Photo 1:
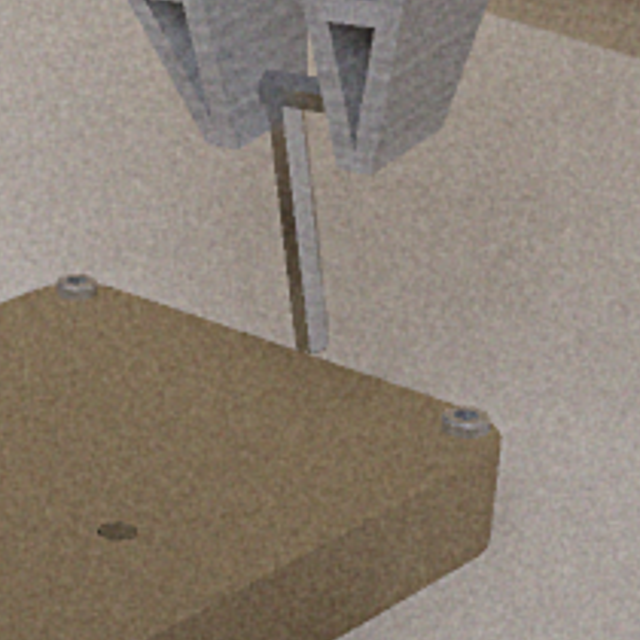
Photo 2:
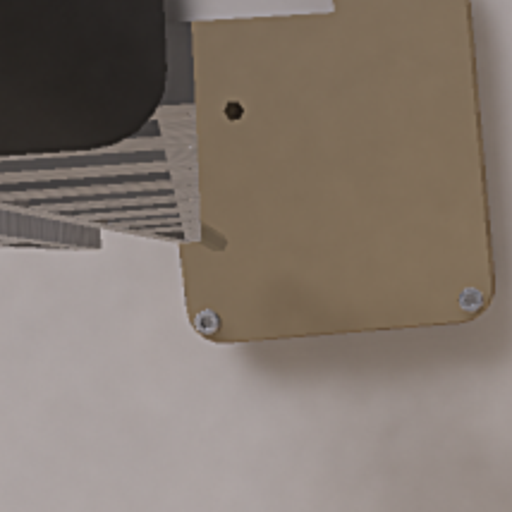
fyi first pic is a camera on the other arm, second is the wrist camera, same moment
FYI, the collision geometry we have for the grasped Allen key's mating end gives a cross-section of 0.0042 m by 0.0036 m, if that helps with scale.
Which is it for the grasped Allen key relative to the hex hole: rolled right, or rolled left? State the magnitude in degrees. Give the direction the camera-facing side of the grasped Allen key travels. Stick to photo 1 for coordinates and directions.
Can't tell exactly from this view: somewhere between 19° left and 12° right. I'd look again from closer, or from another side.

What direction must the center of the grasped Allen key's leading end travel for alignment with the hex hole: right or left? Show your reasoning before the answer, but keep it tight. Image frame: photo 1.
Tip at (313, 346), hex hole at (117, 531)
Gap along the axis ≈ 13.1 mm
Pushed straight in, it lands at (305, 448)
Its miss has a component of 183.4 px right
Scale that way ≈ 8.87 px/mm
Offset = 183.4 / 8.87 = 20.7 mm
Answer: Left

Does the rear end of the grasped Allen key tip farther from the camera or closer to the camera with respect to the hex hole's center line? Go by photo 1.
Closer

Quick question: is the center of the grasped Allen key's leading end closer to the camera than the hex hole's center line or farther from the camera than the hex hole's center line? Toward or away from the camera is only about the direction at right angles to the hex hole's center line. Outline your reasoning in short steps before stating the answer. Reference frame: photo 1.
Photo 1: tip at (313, 346), hex hole at (117, 531)
Photo 2: tip at (219, 243), hex hole at (233, 110)
Let g be the gap along the axis, d the offset away from photo 1's camera, and s the offset to the right in photo 1
s ≈ 20.7 mm
In photo 1 it looks 22.1 mm out along the axis: 0.88 g + 0.47 d - 0.02 s = 22.1
In photo 2 it looks -9.0 mm out along the axis: 0.42 g - 0.86 d + 0.28 s = -9.0
Solving: g = 13.0 mm, d = 23.6 mm
Answer: Farther

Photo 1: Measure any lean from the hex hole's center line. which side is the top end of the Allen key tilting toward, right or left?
left

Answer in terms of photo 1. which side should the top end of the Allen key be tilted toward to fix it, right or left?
right
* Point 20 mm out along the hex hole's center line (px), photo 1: (122, 365)
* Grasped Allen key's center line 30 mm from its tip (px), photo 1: (285, 105)
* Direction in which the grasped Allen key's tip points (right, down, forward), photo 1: [0.21, 0.84, 0.51]
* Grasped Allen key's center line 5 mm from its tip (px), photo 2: (210, 238)
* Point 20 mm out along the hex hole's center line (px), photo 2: (194, 89)
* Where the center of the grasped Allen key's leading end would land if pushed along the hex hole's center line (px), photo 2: (242, 245)
